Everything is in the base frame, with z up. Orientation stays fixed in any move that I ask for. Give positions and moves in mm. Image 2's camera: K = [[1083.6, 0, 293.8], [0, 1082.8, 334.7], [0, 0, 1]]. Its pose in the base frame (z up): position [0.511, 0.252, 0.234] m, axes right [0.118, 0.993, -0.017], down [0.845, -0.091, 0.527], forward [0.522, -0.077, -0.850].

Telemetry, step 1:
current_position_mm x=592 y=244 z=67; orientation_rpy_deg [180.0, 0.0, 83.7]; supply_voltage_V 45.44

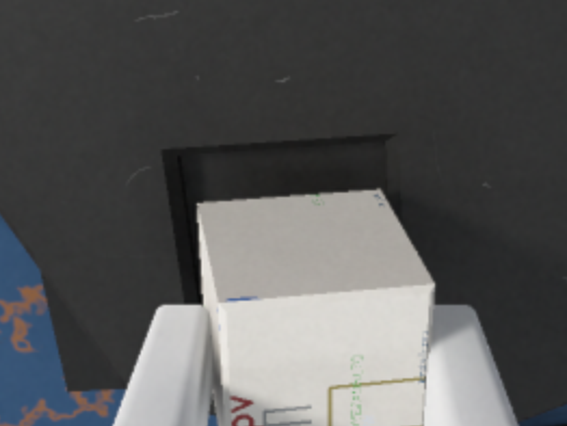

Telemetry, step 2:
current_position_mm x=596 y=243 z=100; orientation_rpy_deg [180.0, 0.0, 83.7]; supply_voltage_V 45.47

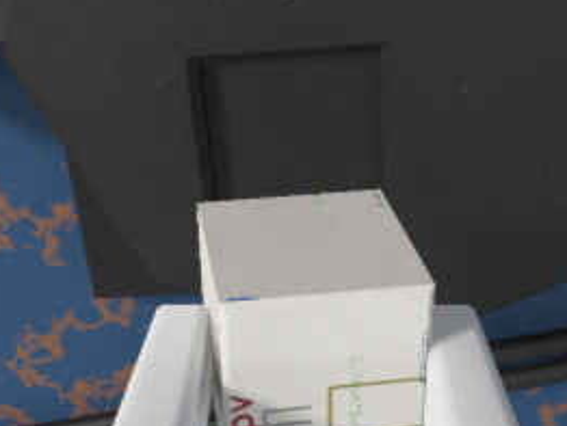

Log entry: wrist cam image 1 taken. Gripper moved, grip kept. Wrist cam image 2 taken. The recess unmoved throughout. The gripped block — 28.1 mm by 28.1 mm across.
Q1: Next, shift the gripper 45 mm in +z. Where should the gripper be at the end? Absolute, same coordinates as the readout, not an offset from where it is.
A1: x=596 y=243 z=145
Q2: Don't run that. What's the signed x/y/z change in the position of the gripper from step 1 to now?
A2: x=4 y=-1 z=33
